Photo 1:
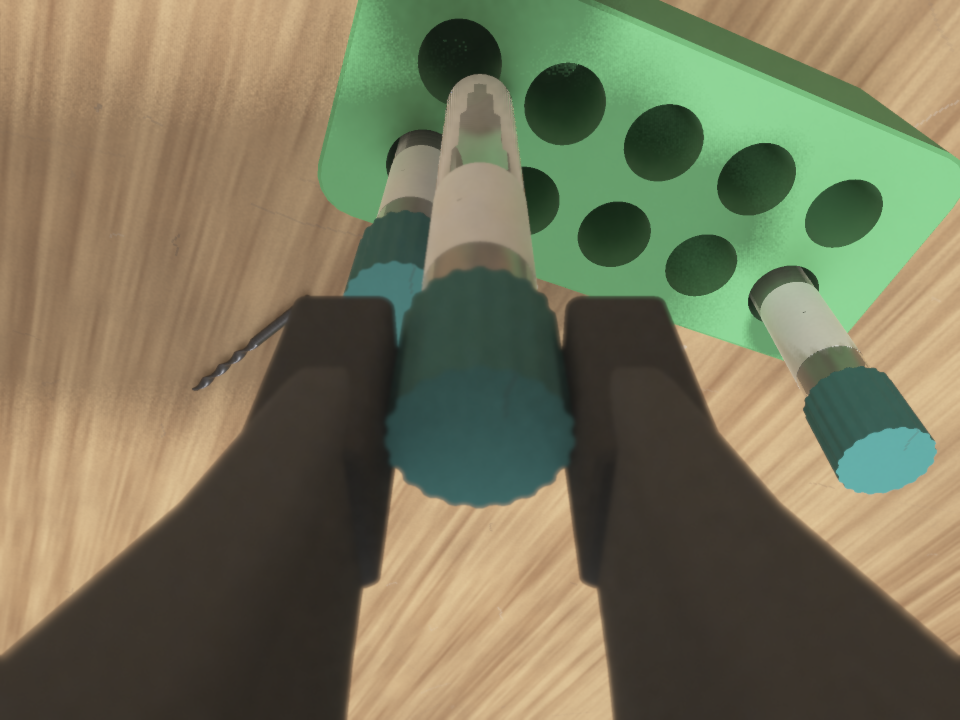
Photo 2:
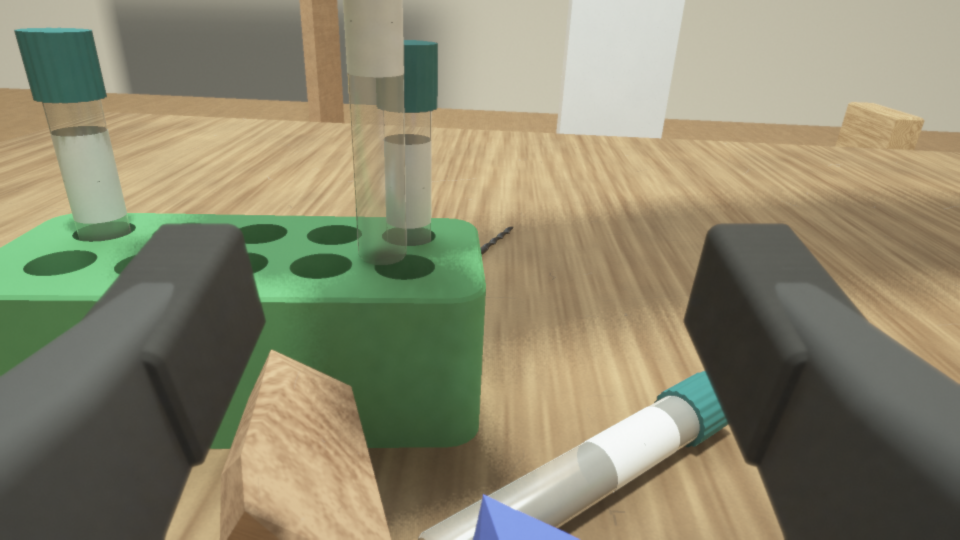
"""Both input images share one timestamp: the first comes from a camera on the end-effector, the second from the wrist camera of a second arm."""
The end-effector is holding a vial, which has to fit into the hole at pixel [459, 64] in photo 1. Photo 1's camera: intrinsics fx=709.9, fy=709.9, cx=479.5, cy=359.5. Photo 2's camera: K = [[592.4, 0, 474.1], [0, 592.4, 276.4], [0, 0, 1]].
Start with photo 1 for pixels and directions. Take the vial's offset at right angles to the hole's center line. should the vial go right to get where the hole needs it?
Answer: no
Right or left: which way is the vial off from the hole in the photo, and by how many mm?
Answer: Right, 4.0 mm
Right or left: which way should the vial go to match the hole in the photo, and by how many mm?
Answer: Left, 4.0 mm
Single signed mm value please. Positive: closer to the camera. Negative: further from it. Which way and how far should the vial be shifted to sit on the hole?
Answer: 6.8
